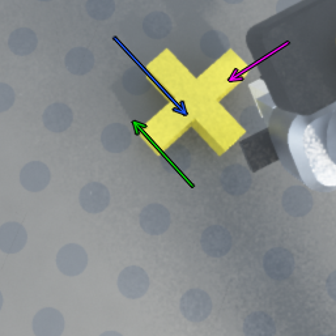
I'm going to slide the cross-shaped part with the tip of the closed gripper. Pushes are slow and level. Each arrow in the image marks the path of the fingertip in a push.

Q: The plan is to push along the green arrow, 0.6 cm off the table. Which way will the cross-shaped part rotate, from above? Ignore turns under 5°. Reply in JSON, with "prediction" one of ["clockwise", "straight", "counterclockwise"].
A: {"prediction": "clockwise"}
